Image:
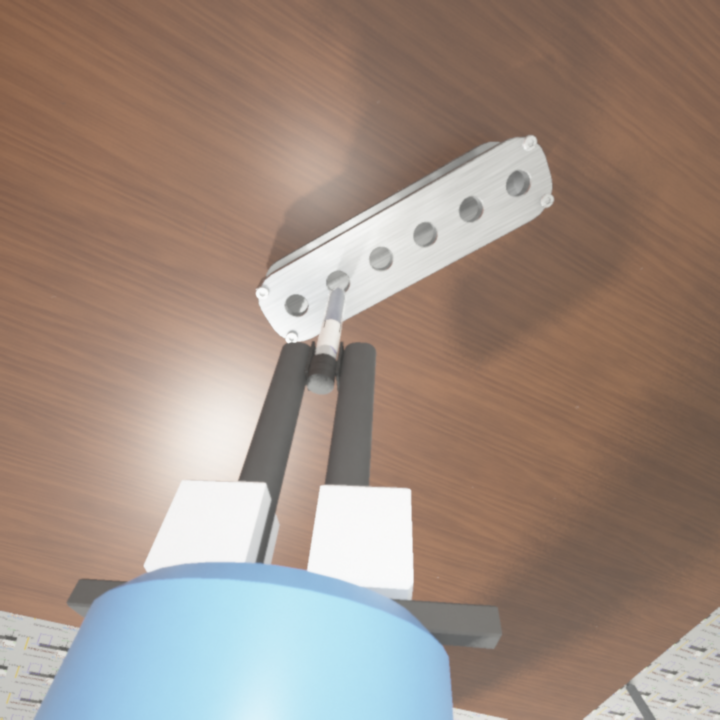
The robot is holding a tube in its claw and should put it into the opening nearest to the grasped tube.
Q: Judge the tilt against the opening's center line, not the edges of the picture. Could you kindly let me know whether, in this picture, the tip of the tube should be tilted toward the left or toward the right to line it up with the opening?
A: The tip should be tilted toward the left.

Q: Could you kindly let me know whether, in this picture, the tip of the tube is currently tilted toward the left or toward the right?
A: The tip is tilted toward the right.

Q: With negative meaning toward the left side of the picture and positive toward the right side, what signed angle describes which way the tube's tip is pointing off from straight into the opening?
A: +9°

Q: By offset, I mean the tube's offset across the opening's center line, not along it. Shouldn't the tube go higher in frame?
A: Yes

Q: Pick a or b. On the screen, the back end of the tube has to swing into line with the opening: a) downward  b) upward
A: b

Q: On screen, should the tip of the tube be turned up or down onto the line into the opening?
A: down

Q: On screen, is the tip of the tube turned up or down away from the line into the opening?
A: up
